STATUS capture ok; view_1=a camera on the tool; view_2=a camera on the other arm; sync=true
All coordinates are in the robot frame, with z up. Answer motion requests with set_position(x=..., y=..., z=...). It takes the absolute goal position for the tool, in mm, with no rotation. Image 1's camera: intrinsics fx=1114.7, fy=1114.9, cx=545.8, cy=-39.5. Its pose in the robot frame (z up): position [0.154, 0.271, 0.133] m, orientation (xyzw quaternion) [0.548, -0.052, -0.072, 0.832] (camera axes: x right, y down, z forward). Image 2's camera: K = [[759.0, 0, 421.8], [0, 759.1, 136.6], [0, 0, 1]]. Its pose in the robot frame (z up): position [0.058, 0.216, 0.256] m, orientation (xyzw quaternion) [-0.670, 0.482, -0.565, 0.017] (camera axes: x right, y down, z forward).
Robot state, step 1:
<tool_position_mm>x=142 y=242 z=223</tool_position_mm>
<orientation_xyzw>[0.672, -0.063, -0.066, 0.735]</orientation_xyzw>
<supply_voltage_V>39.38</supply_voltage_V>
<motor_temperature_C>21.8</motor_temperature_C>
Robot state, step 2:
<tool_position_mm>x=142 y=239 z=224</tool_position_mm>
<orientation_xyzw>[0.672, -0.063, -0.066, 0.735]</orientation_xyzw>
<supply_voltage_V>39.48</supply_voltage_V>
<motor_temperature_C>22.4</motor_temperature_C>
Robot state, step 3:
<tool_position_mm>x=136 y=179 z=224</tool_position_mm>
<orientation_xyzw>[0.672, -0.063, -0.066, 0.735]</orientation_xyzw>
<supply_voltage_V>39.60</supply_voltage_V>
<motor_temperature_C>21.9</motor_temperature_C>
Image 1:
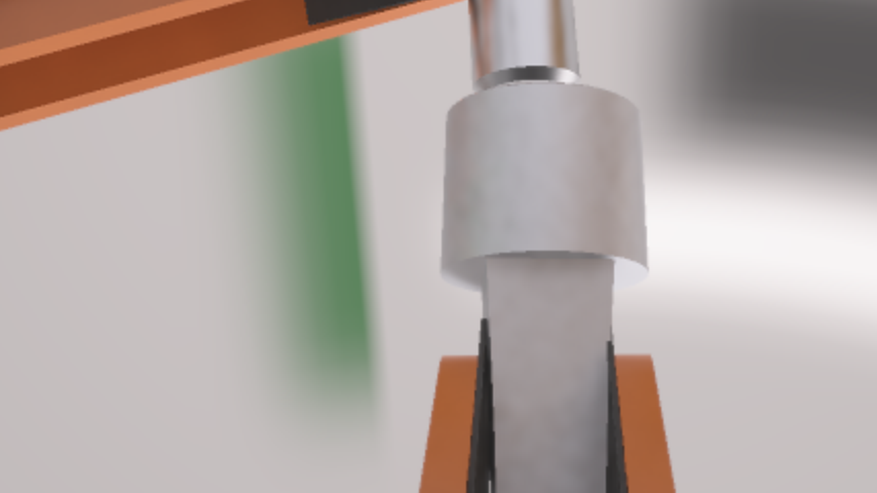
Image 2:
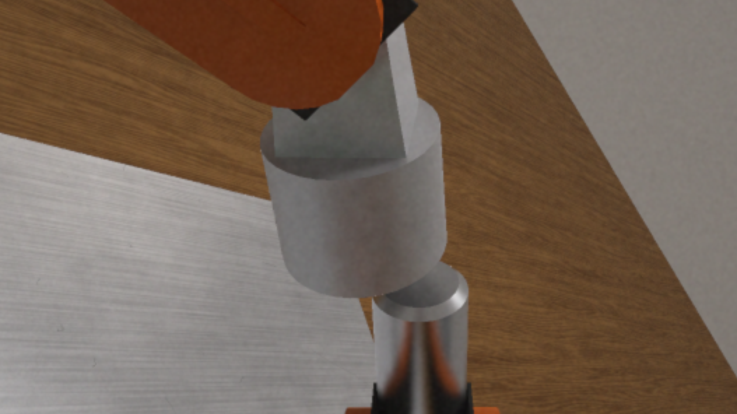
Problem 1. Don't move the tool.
set_position(x=136, y=179, z=224)
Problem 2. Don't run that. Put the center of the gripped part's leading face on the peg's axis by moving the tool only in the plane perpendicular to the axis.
set_position(x=133, y=174, z=230)
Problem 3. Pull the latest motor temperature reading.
21.9 C
